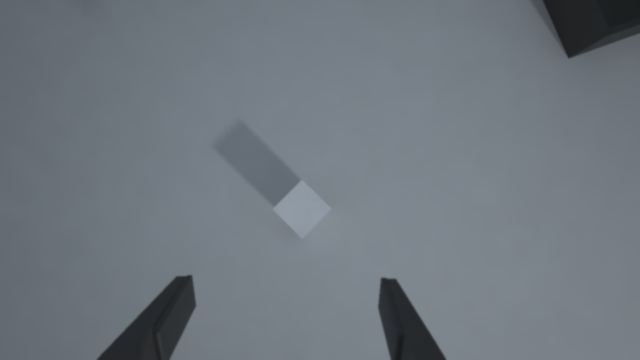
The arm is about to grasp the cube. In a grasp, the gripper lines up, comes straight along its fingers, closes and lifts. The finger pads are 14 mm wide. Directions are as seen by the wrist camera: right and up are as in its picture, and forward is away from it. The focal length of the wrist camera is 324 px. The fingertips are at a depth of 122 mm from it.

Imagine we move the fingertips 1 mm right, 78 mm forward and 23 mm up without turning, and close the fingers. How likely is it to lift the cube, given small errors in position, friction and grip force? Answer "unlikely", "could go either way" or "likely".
likely
